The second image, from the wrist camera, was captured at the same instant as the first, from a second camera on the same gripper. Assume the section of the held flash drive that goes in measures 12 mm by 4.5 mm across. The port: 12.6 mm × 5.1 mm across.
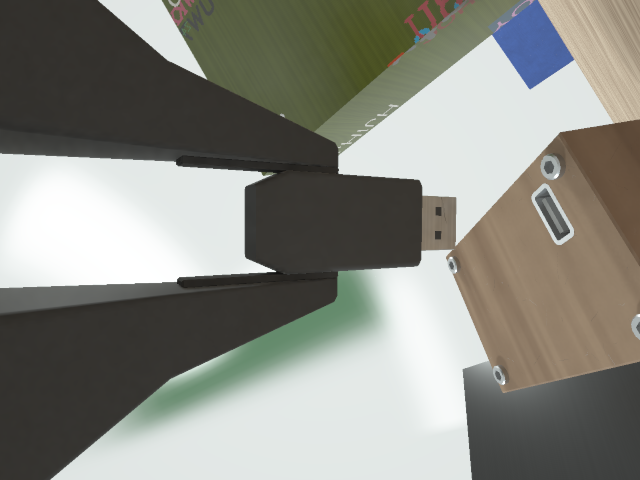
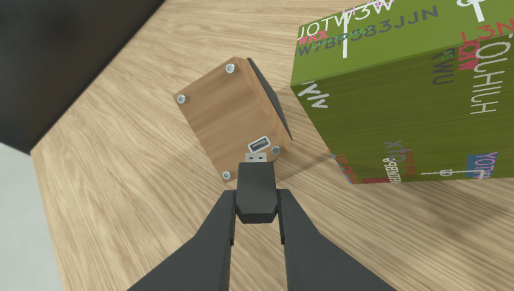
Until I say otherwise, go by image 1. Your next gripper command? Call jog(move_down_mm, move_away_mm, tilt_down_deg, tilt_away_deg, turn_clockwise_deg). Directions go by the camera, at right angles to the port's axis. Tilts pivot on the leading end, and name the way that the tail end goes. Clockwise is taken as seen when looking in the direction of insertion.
jog(2.8, -0.3, 8, 18, -30)
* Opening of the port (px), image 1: (551, 214)
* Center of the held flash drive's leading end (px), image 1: (449, 223)
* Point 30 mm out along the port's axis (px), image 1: (441, 237)
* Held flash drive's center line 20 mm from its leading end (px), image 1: (379, 223)
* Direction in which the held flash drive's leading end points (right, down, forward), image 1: [0.88, -0.02, 0.48]
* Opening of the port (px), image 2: (259, 144)
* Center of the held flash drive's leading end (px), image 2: (255, 155)
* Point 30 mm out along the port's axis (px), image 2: (250, 158)
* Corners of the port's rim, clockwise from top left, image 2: (249, 145), (265, 137), (269, 144), (253, 152)
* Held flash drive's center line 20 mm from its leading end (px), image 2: (256, 177)
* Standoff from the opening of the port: 27.1 mm
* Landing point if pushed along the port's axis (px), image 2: (263, 144)
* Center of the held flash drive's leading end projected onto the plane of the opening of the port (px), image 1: (548, 203)
